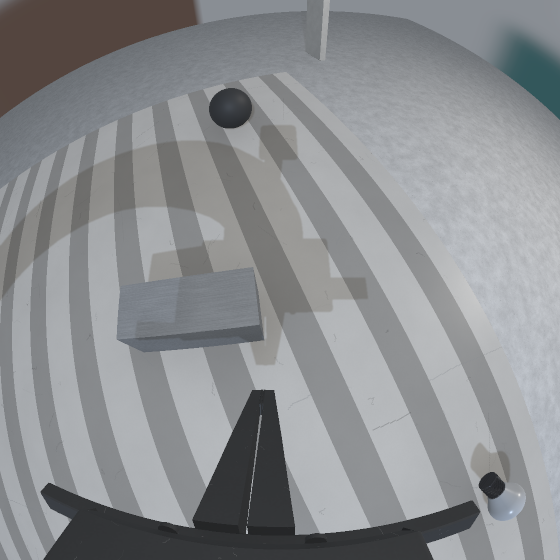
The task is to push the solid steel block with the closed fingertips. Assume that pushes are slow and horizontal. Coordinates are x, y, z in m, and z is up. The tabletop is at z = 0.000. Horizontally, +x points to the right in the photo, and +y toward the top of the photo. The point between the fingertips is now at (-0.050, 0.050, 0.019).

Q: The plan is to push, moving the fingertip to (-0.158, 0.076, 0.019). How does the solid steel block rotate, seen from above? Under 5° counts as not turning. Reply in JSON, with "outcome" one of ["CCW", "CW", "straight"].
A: {"outcome": "straight"}
